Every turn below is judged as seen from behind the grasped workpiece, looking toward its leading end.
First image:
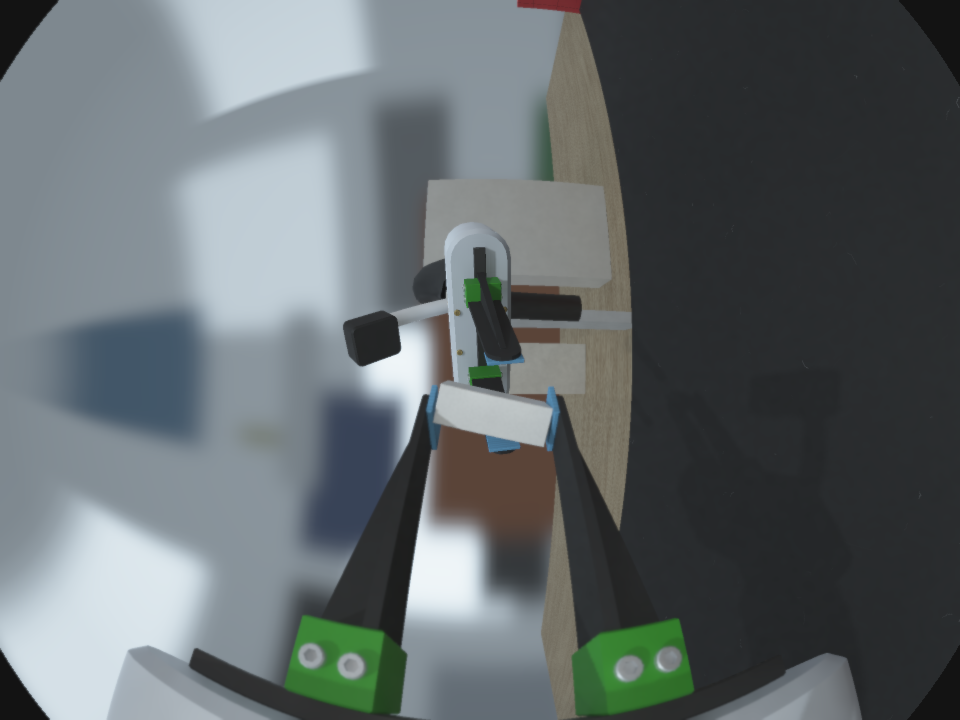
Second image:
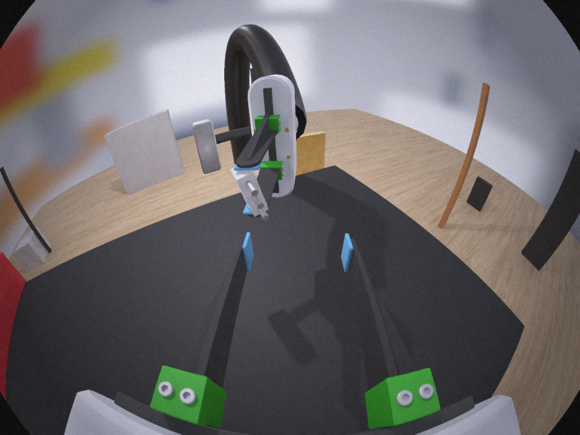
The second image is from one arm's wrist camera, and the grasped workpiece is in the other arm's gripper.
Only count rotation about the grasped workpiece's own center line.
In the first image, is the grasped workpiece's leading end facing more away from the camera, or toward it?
Away
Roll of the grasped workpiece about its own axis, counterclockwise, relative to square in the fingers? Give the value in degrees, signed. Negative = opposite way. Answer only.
-12
